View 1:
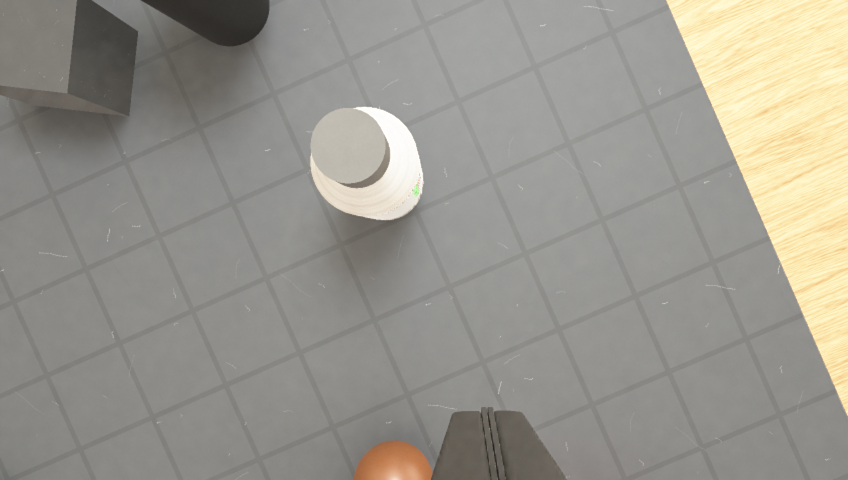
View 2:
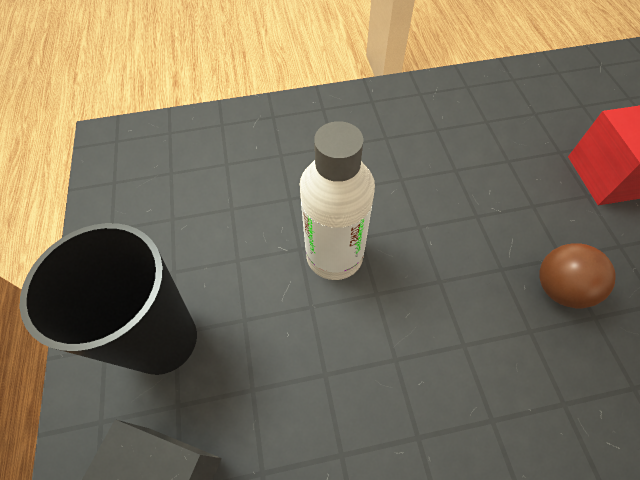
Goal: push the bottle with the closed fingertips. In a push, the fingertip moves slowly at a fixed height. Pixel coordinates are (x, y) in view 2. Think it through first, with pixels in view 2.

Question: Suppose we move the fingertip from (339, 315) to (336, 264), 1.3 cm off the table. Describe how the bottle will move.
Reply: Center of mass: (336, 216)
The push is 1.3 cm up, and the edge of the base is 2.5 cm past the center of mass.
Tipping takes table friction over about 1.9, and most tables have less.
Answer: It slides along, and stays upright.
